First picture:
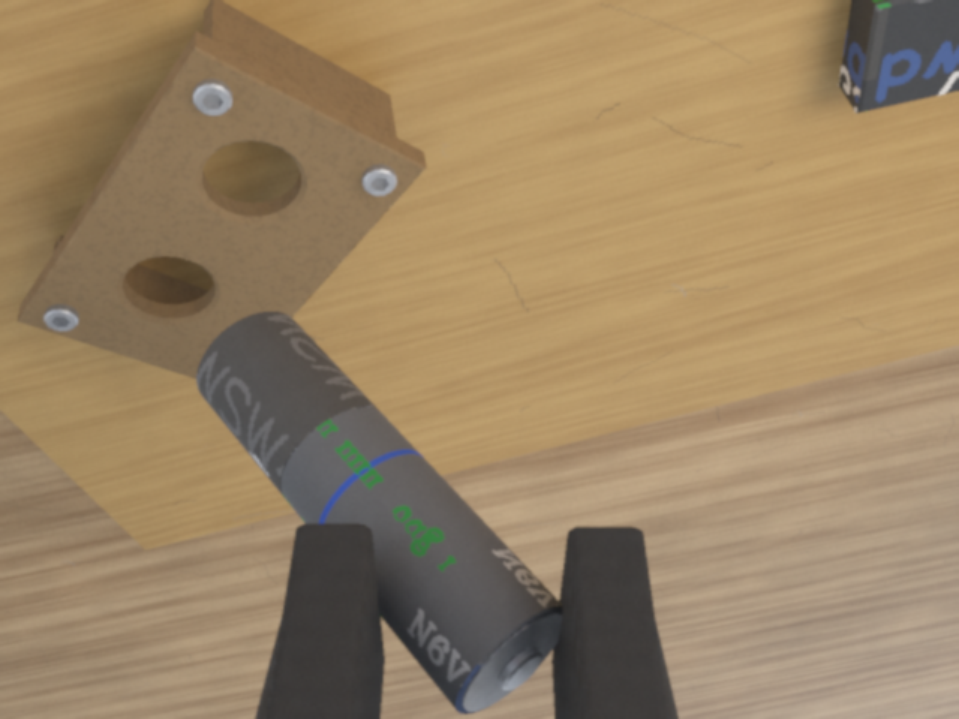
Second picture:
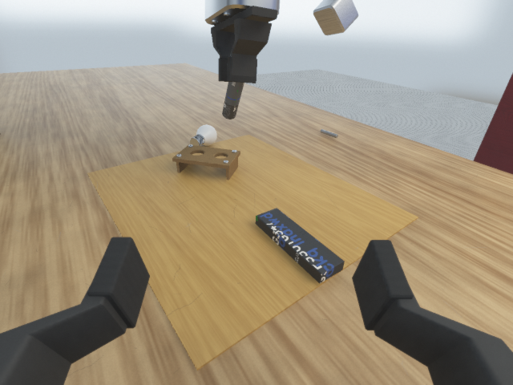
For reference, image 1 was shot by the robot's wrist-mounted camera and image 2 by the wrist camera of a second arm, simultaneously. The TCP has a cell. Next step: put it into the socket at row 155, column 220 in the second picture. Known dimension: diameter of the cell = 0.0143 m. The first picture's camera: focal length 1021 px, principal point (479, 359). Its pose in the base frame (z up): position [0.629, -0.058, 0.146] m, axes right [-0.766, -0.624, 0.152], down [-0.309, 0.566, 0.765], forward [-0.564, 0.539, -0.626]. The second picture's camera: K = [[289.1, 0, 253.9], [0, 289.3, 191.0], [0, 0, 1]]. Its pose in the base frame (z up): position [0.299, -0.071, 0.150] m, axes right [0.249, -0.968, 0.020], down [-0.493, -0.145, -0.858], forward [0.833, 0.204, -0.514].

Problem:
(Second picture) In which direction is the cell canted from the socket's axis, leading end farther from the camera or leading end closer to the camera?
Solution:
farther
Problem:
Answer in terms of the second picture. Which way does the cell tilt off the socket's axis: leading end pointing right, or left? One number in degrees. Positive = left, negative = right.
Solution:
10
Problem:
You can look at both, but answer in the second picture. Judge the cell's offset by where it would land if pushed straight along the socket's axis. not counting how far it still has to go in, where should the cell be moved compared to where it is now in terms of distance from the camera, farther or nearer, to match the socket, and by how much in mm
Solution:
nearer, 2.7 mm
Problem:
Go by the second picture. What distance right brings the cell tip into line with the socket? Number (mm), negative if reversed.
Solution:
-10.0
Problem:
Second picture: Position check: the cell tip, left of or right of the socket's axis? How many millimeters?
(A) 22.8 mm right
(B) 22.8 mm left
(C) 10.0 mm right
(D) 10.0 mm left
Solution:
C
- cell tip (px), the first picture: (248, 357)
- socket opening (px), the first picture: (252, 183)
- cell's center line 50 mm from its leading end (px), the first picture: (515, 663)
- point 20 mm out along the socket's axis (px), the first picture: (254, 274)
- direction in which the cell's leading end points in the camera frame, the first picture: [-0.63, -0.59, 0.50]
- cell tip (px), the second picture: (228, 114)
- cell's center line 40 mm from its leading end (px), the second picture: (236, 83)
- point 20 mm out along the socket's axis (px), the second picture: (220, 138)
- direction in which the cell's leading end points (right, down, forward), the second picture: [-0.24, 0.50, 0.83]
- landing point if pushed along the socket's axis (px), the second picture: (229, 154)
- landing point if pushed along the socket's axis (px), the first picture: (245, 130)
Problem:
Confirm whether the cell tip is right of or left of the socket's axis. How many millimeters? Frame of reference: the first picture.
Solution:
left, 0.9 mm
